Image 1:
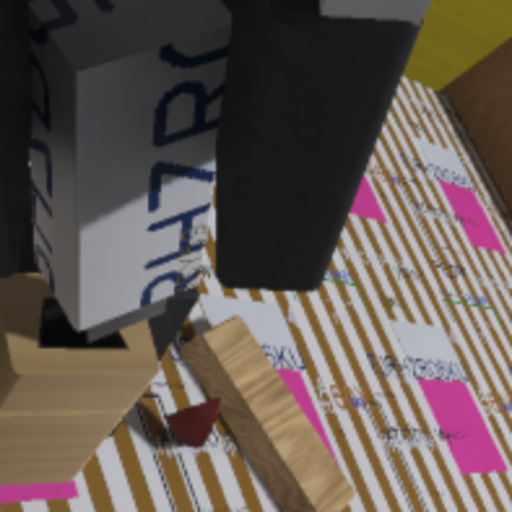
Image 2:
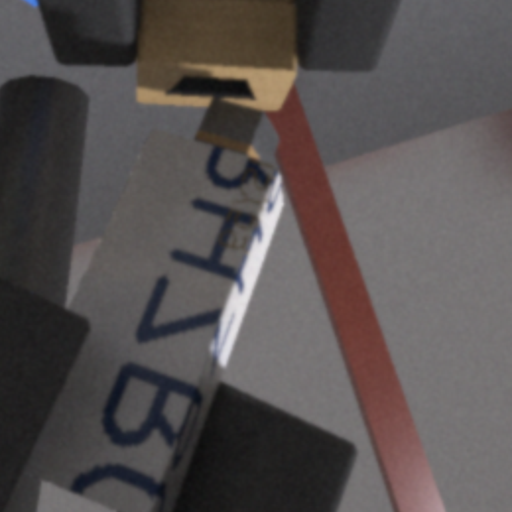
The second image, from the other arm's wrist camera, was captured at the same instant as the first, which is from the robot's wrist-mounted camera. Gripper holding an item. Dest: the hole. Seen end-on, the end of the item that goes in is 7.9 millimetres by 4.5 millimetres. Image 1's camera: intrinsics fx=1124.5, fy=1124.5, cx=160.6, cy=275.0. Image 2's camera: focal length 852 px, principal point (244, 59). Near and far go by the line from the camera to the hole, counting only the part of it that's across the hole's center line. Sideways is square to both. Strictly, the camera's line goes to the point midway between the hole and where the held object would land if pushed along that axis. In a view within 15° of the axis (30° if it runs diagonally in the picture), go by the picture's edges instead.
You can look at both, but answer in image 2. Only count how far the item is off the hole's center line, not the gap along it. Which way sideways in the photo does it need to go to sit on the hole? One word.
left

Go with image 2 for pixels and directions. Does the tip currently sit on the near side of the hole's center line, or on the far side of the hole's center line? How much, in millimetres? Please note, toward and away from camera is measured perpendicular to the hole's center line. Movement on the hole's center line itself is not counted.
0.4 mm to the far side

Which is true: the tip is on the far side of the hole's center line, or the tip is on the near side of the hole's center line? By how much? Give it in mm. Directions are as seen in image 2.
0.4 mm to the far side

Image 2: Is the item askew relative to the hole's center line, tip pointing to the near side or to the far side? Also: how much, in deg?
7° to the far side

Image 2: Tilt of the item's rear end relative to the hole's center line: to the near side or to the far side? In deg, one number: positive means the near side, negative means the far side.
+7

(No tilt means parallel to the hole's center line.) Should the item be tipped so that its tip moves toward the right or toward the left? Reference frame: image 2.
Its tip should move toward the left.

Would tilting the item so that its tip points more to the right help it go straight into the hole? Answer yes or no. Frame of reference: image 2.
no

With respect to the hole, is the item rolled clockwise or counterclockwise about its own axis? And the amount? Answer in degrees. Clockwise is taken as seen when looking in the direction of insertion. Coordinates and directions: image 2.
13° counterclockwise

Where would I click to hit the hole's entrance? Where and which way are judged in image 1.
(78, 323)

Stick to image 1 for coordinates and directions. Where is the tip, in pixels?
(115, 310)

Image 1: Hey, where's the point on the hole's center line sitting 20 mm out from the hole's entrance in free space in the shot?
(166, 189)

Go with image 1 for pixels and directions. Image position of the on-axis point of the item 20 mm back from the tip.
(122, 157)

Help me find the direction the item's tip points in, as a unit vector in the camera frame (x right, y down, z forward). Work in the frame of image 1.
[-0.06, 0.62, 0.78]

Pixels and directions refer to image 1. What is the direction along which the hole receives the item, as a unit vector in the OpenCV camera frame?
[-0.41, 0.57, 0.72]

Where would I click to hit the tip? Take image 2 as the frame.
(240, 114)

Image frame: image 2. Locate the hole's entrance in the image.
(213, 87)

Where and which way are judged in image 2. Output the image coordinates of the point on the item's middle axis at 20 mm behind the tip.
(158, 314)

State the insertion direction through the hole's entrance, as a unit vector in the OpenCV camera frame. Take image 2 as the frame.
[0.02, -0.92, 0.39]

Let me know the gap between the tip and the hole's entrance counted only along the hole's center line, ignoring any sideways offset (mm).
2.6

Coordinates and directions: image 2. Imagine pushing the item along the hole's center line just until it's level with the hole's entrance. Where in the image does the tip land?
(240, 89)

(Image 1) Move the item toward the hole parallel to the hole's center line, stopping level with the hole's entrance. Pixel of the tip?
(105, 325)

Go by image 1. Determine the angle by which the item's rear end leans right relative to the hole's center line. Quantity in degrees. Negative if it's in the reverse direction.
-19

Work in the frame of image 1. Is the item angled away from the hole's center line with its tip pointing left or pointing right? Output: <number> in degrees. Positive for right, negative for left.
+19
